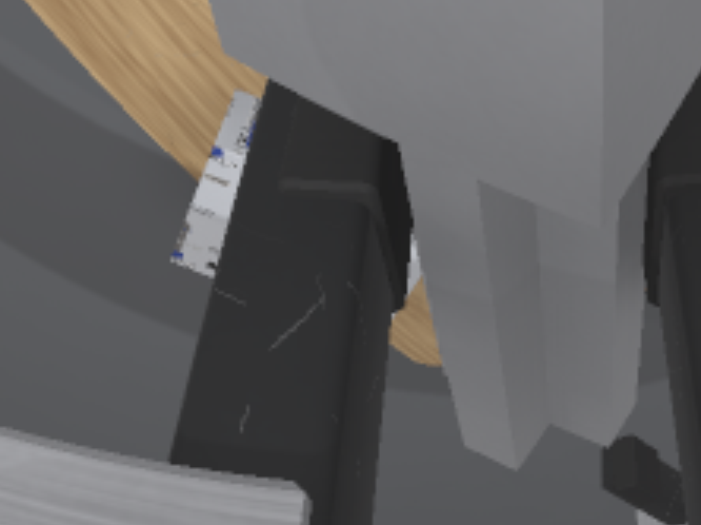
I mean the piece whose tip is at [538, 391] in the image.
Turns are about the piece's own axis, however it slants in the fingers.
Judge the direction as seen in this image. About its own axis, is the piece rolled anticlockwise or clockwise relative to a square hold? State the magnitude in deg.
clockwise, 30 degrees
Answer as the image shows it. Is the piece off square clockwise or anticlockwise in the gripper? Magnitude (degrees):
clockwise, 30 degrees
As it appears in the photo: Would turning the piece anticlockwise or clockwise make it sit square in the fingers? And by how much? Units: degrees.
anticlockwise, 30 degrees
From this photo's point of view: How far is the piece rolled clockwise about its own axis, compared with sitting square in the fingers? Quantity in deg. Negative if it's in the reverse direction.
30
